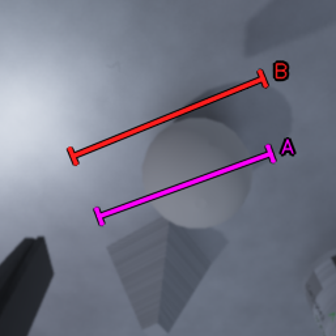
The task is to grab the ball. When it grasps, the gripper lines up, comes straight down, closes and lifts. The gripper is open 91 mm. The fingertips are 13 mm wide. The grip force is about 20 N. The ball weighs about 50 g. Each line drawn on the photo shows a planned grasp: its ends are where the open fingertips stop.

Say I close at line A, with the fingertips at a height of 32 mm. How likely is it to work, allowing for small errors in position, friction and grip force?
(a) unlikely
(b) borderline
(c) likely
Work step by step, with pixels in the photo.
Open fingertips: (99, 216) and (270, 153)
Way in: clear.
The fingers overlap it by 22 mm from their tips.
Width at the pads: 52 mm
Once gripped, the pads press on it about 10° from head-on.
Weight: about 50 g
Center of mass: (196, 172), 1 mm horizontally from the middle of where it's gripped
The pads can hold that.
Answer: c
